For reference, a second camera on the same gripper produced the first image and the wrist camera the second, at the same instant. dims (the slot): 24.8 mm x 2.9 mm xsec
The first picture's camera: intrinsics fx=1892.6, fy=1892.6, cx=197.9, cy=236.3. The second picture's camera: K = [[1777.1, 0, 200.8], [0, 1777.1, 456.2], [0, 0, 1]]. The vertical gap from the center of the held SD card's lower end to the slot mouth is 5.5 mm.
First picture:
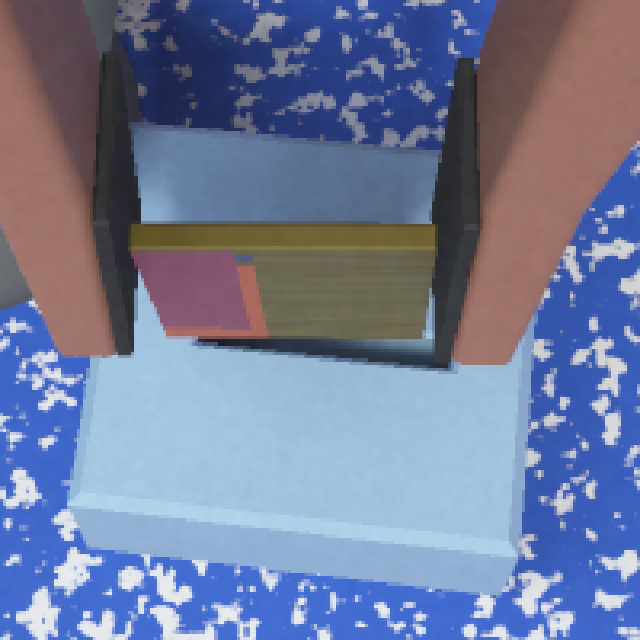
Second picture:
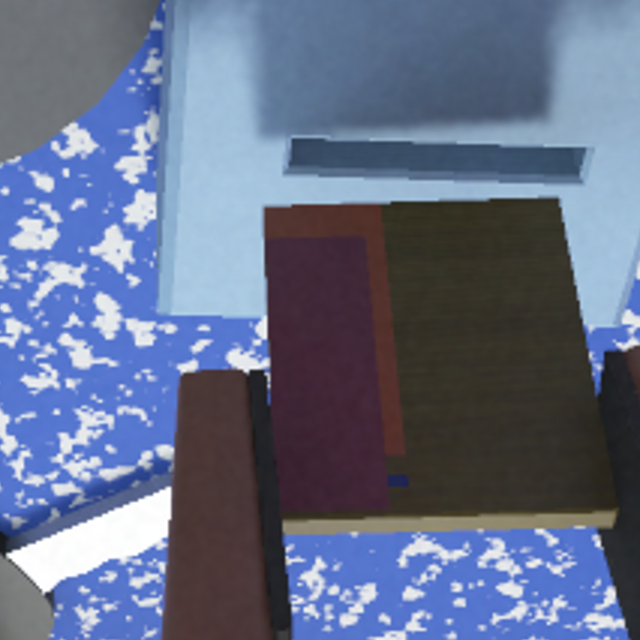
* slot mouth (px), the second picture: (438, 161)
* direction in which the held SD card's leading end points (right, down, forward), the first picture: [0.08, 0.27, 0.96]
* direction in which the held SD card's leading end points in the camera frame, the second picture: [-0.01, -0.78, 0.63]
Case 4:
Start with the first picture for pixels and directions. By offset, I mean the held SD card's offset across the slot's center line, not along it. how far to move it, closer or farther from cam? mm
farther, 1 mm
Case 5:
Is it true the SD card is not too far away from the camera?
Yes
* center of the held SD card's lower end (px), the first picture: (294, 327)
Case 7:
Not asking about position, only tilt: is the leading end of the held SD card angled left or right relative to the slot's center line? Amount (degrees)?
right, 1 degree
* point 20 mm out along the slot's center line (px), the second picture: (469, 318)
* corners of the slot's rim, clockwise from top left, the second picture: (292, 141), (587, 151), (580, 180), (288, 170)
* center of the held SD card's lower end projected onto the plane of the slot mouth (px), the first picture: (295, 346)
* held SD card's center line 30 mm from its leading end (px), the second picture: (443, 501)
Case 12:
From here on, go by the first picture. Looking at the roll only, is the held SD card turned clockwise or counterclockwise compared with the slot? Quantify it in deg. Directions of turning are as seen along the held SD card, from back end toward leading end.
counterclockwise, 6 degrees
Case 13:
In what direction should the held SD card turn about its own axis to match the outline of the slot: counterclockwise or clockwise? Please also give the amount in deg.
clockwise, 6 degrees
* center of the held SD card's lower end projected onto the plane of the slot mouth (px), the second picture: (402, 168)
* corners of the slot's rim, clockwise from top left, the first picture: (200, 312), (455, 339), (452, 368), (196, 340)
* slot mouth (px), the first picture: (325, 340)
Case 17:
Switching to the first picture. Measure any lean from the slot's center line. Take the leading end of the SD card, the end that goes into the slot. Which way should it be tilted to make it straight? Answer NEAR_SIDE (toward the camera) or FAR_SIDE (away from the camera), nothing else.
NEAR_SIDE
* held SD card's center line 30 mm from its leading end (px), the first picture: (282, 242)
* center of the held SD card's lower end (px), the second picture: (409, 209)
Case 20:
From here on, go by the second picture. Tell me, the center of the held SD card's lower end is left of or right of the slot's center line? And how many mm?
left, 3 mm
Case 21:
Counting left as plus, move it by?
-3 mm
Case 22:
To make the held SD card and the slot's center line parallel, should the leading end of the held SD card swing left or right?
left
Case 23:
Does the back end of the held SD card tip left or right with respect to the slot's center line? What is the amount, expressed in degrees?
left, 3 degrees
